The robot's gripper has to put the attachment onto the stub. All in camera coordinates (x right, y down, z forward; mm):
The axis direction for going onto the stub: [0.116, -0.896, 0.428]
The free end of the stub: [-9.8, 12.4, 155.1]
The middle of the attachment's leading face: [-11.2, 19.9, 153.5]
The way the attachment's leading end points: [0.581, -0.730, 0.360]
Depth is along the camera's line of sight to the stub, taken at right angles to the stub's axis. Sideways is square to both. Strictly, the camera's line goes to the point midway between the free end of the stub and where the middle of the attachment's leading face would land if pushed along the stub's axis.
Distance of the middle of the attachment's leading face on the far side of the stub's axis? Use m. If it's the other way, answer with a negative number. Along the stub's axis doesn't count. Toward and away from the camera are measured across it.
0.002

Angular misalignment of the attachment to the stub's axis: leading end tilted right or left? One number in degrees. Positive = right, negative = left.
29

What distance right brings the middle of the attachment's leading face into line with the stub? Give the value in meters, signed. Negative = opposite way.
0.000
